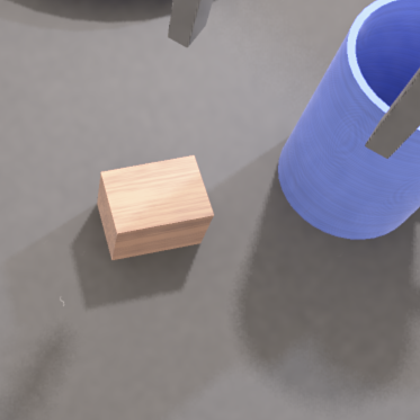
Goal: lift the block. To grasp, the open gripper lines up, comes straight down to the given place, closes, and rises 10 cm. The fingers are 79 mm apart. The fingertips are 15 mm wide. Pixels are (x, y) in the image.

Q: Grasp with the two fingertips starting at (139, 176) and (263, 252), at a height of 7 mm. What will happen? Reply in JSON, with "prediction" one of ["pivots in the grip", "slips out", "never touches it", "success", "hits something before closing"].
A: {"prediction": "slips out"}
